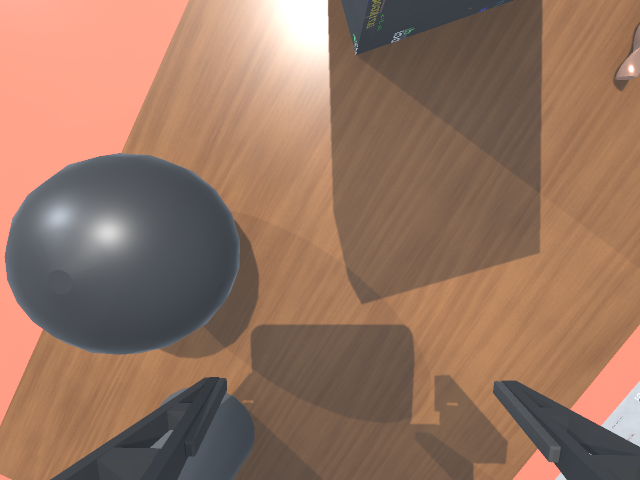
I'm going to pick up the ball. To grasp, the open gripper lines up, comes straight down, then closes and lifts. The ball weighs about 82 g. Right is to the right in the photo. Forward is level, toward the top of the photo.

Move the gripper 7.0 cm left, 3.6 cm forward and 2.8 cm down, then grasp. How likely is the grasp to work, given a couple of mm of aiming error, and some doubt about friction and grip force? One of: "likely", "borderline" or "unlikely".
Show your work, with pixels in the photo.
Open fingertips: (58, 244) and (268, 245)
Their height above the table: 2.1 cm
Way in: clear.
The fingers overlap it by 4.3 cm from their tips.
Width at the pads: 6.3 cm
Once gripped, the pads press on it head-on.
Weight: about 82 g
Center of mass: (141, 252), 0.1 cm horizontally from the middle of where it's gripped
The pads can hold that.
Answer: likely

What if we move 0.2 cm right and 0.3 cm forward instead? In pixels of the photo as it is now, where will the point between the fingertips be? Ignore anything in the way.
(365, 377)

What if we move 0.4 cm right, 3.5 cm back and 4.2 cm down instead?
(356, 397)
